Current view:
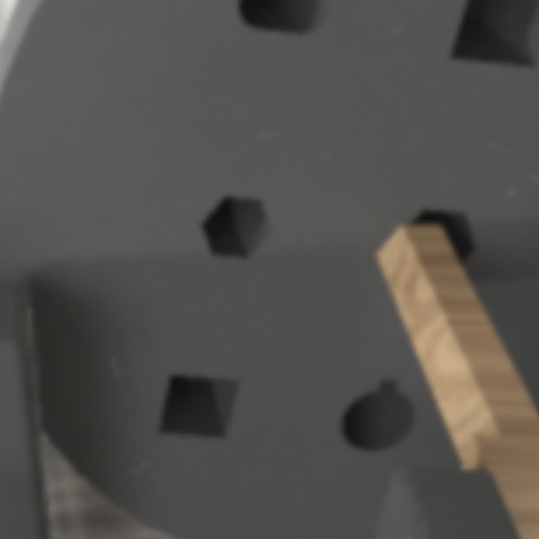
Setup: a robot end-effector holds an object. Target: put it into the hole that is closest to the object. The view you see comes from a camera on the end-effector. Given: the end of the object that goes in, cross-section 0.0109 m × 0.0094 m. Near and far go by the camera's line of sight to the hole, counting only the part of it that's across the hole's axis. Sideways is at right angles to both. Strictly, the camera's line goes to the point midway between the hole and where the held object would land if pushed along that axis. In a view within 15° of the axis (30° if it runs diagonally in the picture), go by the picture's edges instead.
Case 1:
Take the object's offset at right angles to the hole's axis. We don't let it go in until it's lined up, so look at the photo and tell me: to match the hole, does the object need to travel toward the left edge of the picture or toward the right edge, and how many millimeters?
Toward the right edge, 3 mm
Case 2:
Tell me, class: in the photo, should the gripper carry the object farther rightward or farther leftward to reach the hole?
It should carry it farther rightward.
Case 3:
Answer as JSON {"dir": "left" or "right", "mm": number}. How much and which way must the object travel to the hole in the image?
{"dir": "right", "mm": 3}
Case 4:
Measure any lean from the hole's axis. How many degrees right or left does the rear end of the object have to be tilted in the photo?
3° right.
